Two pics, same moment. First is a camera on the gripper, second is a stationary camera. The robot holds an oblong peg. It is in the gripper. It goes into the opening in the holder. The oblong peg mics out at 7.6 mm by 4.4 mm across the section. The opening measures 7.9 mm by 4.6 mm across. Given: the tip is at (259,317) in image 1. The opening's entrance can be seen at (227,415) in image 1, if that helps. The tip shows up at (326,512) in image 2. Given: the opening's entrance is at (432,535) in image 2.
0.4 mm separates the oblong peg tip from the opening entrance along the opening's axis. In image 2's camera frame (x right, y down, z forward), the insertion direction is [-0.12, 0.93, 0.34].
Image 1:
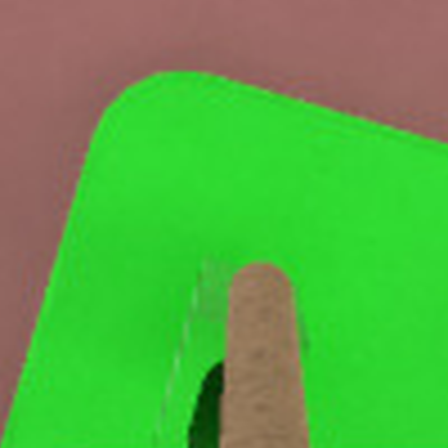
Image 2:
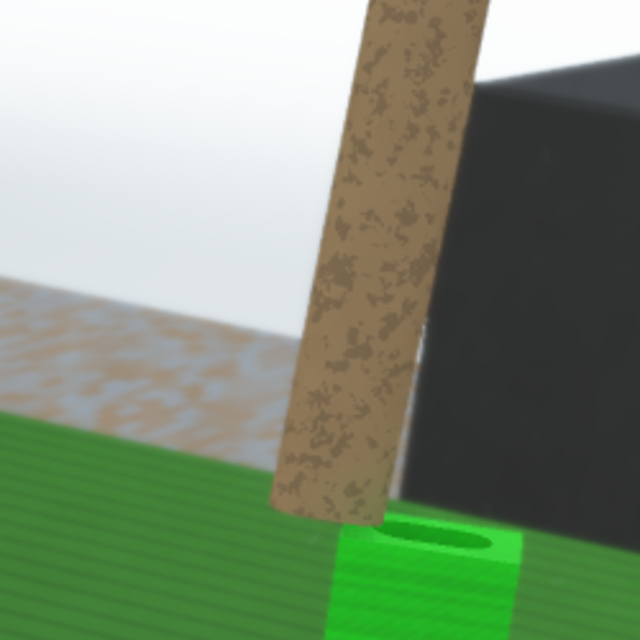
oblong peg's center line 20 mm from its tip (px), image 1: (261,378)
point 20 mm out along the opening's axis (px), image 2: (481,227)
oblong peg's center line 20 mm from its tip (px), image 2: (387,207)
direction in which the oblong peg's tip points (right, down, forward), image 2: [-0.17, 0.93, 0.33]
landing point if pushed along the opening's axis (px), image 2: (325,517)
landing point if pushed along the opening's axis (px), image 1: (259,316)

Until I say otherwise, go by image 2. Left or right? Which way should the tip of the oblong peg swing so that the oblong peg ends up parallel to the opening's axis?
right

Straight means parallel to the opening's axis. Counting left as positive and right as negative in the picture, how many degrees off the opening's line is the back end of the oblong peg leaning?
-3°

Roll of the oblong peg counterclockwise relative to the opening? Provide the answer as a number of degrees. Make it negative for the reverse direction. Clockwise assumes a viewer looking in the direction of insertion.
13

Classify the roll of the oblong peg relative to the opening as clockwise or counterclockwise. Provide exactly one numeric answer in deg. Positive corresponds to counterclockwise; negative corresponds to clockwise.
13

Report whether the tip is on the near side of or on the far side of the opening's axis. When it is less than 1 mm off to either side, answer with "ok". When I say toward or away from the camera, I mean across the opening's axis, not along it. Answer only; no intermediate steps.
ok

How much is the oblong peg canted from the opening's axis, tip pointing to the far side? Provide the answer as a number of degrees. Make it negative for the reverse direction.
-1
